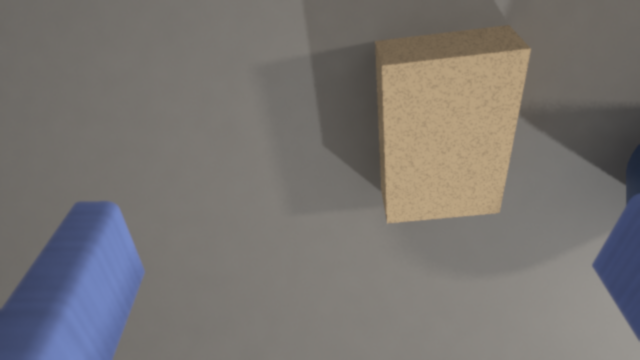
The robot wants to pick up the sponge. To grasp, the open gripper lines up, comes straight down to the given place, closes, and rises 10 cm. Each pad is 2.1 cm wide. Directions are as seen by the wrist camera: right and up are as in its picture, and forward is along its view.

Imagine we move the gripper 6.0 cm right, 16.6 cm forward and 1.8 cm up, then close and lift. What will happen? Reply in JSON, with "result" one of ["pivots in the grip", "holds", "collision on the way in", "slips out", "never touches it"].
{"result": "holds"}

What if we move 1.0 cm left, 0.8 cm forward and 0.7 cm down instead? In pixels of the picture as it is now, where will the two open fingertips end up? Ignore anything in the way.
[102, 267] and [538, 260]
